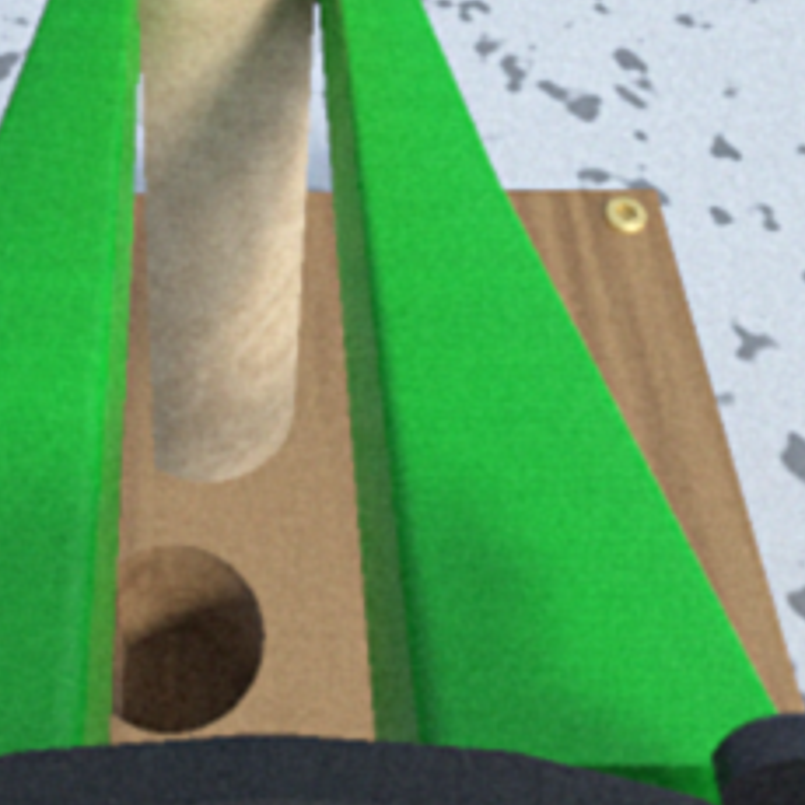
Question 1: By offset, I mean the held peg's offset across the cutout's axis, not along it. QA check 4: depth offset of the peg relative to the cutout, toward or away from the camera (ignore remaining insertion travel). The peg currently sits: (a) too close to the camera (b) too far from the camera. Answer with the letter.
b
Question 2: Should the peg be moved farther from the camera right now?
No
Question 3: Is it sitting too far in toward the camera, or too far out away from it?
Too far out away from it
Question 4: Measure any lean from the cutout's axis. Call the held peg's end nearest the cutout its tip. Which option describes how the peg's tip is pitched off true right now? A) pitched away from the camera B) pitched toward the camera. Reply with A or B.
B
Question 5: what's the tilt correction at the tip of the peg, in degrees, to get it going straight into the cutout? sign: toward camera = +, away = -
-2°
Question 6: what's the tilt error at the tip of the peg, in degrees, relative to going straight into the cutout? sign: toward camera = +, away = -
+2°
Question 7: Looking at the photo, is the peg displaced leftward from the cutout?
No
